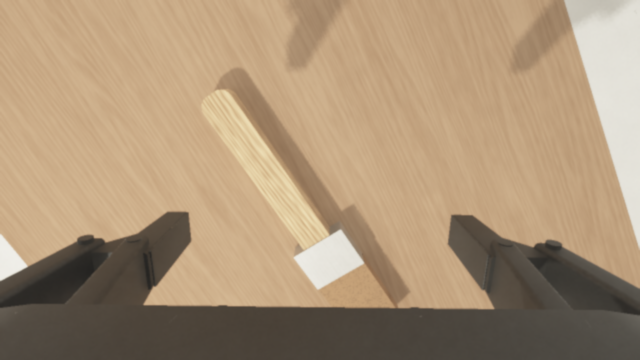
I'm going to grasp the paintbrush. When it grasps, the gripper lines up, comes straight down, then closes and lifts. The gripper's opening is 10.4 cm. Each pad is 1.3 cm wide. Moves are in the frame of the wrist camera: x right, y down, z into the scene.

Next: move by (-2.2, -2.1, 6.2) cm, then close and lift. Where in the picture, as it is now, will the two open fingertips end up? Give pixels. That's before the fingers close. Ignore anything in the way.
(189, 175) and (371, 177)

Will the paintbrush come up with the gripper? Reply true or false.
true

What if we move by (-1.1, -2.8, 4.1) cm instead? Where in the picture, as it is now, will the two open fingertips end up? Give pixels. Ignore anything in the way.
(197, 162) and (398, 164)

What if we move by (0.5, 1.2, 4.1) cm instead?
(228, 240) and (430, 242)

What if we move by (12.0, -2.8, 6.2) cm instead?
(438, 164) and (619, 166)

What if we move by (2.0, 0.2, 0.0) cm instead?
(241, 231) and (500, 233)

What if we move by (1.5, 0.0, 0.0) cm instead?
(228, 226) and (487, 229)

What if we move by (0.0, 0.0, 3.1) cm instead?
(213, 219) and (426, 221)

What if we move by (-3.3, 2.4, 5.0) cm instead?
(161, 259) and (354, 261)
